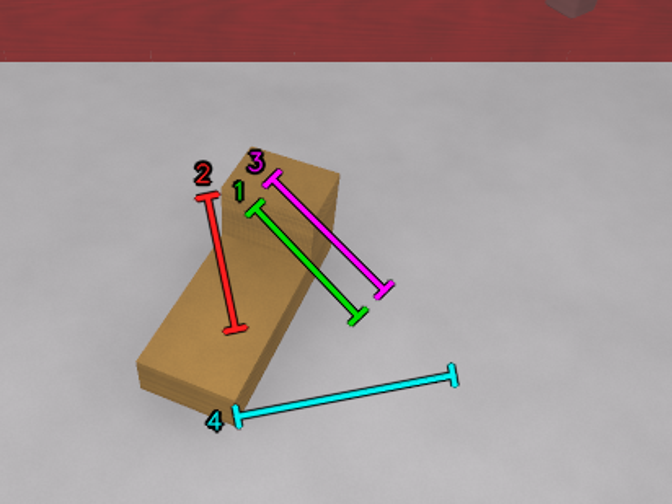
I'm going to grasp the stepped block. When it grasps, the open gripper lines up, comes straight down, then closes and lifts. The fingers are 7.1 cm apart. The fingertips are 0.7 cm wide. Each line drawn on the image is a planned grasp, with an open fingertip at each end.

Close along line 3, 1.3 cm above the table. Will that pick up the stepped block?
No
